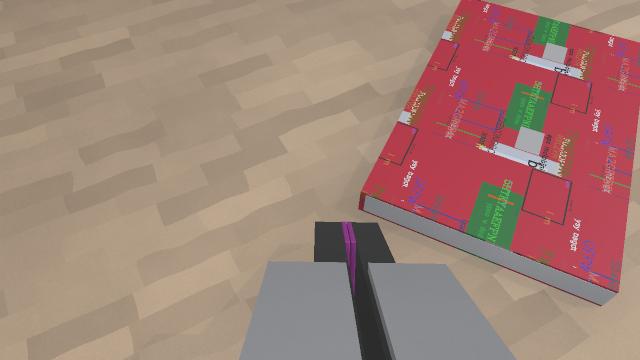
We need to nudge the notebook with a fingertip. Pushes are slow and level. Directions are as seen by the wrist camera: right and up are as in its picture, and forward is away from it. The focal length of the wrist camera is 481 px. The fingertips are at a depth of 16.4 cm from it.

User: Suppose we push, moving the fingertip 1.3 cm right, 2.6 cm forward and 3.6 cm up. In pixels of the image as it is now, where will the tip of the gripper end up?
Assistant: [373, 150]

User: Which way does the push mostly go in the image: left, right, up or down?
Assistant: up

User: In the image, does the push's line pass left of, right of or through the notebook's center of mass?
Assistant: Left of it

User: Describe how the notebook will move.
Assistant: It slides, and turns clockwise by about 15° (seen from above).

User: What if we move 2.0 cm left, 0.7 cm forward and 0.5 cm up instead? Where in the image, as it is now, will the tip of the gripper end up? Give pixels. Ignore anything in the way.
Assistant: [287, 234]
